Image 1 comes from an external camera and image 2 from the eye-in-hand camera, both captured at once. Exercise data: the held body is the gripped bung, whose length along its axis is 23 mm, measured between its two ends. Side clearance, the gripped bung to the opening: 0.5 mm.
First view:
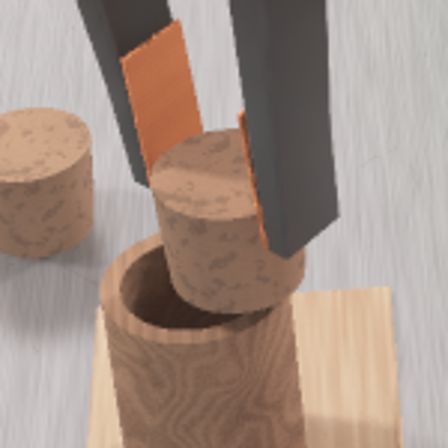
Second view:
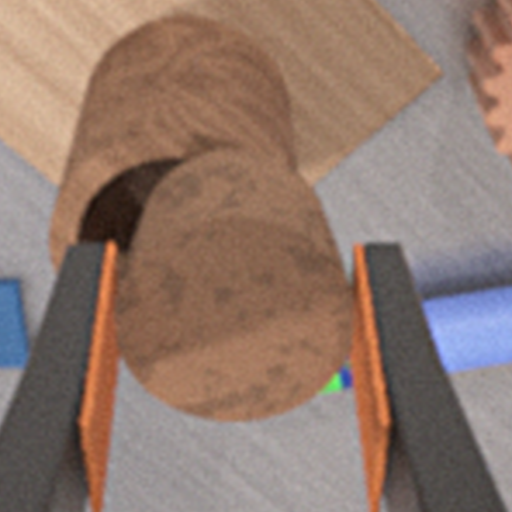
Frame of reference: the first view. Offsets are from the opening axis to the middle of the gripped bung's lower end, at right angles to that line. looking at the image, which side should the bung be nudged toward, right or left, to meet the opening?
left
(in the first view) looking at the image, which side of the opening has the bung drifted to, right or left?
right
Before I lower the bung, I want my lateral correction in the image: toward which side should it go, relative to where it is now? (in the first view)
The left.
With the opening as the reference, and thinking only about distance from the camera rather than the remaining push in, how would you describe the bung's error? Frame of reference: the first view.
Closer to the camera than the target
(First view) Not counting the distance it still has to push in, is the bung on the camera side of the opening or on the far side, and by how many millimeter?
On the camera side, 3.2 mm.
